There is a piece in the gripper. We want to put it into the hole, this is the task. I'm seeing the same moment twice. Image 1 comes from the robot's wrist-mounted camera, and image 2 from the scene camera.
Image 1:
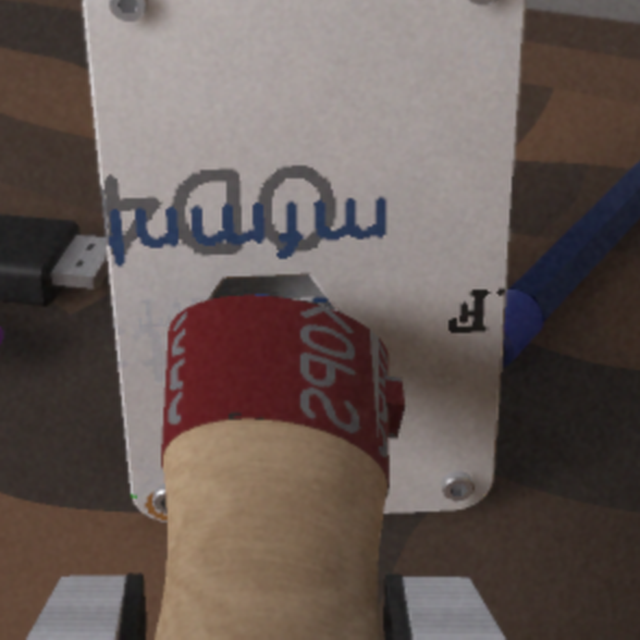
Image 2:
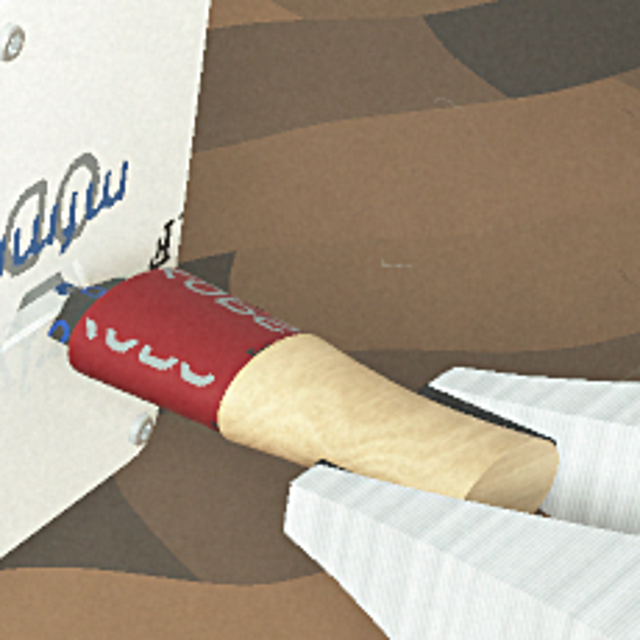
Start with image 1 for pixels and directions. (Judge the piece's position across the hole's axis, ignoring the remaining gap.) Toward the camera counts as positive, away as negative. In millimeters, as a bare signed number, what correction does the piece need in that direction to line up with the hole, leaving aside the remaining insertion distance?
-1.3

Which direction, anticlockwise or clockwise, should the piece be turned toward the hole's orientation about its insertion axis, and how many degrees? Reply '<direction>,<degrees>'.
anticlockwise,10

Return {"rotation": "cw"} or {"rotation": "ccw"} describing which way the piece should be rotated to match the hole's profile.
{"rotation": "ccw"}

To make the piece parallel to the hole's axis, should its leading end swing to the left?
Yes

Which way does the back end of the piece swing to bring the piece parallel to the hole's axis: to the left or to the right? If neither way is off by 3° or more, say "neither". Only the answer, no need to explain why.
Right

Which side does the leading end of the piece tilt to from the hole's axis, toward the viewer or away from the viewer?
Away

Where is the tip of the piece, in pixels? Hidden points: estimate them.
(279, 313)

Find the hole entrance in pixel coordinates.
(267, 297)

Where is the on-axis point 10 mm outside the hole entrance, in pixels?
(272, 344)

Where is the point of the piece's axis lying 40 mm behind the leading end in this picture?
(272, 568)

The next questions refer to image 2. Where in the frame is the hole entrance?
(49, 299)

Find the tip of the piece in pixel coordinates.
(91, 302)

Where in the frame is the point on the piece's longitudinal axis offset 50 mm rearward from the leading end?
(428, 460)

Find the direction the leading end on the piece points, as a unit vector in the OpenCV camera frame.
[-0.69, -0.38, 0.62]

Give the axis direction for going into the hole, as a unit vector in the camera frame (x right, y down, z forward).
[-0.75, -0.36, 0.56]

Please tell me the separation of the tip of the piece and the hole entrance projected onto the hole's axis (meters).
0.0056 m

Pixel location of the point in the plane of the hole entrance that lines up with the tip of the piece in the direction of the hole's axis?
(55, 286)

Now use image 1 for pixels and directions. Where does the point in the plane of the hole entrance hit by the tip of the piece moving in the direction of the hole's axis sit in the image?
(276, 288)

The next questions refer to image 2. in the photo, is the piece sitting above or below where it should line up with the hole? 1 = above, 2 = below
1

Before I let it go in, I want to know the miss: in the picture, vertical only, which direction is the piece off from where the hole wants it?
Up

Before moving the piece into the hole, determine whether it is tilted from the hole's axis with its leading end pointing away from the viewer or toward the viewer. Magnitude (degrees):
Away, 4°

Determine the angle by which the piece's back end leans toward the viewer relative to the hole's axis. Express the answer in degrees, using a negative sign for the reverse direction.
4
